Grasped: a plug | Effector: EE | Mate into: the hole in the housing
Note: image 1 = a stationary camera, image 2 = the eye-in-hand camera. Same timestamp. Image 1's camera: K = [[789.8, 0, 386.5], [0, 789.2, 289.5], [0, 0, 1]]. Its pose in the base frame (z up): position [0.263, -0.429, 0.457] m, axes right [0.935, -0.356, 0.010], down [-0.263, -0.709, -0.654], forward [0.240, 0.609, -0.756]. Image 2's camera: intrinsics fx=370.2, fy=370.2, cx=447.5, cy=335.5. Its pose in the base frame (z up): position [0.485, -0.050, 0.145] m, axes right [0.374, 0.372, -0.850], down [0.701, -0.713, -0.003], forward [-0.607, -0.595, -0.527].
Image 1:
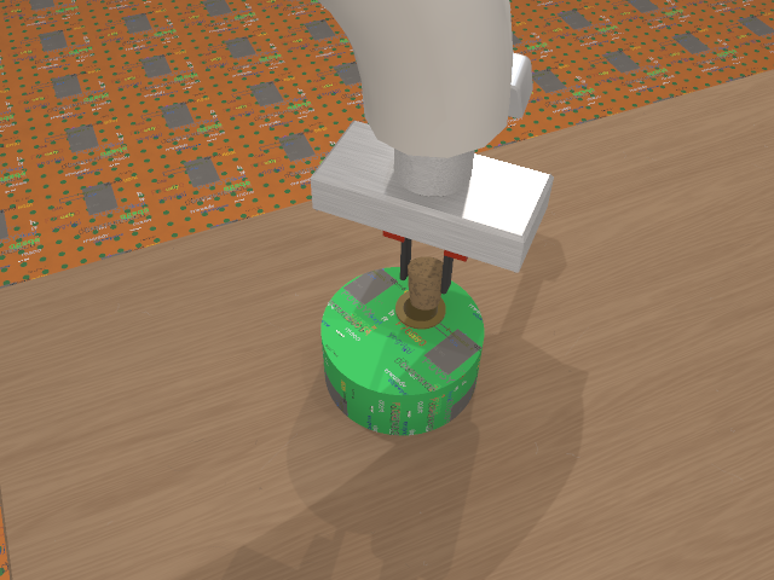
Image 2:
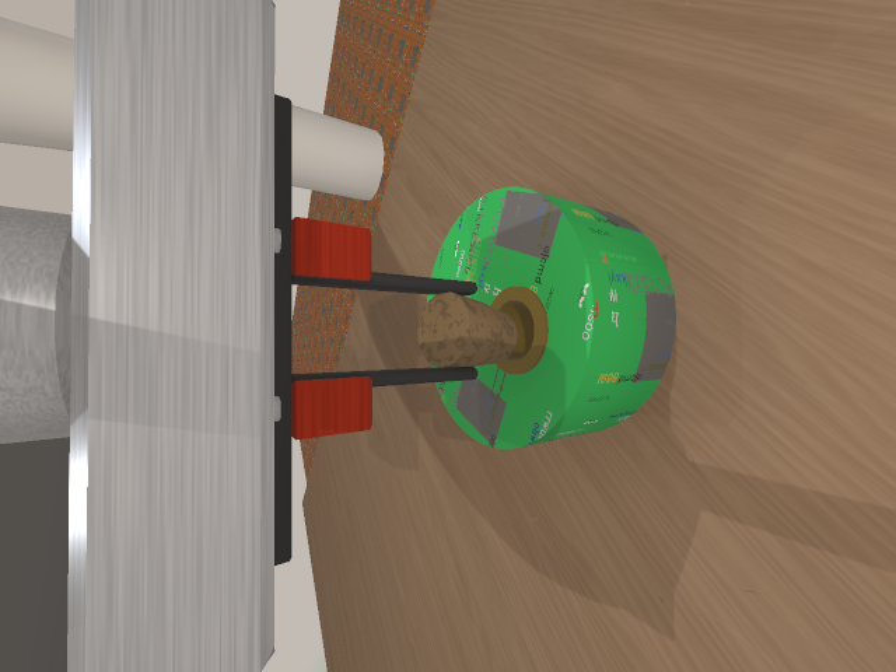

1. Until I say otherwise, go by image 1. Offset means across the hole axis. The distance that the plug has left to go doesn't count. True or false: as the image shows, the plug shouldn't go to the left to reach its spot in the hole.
False

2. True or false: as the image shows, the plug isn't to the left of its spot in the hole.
True

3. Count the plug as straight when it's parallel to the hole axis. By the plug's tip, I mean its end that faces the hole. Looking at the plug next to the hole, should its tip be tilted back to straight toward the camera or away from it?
Its tip should be tilted back away from the camera.

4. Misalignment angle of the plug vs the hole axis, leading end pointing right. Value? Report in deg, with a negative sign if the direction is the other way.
1
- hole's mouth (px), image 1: (420, 308)
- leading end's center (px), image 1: (424, 301)
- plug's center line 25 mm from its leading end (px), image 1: (426, 270)
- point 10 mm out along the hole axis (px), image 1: (421, 298)
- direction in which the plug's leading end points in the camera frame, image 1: [-0.01, 0.81, 0.59]
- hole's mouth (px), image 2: (512, 330)
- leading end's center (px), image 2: (495, 337)
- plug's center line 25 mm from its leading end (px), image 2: (446, 330)
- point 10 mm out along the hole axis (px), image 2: (491, 330)
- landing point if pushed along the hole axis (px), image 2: (512, 337)
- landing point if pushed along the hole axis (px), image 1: (424, 309)

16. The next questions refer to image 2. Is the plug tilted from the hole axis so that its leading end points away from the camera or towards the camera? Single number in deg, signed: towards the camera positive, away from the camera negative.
-12

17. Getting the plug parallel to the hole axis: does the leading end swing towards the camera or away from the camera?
towards
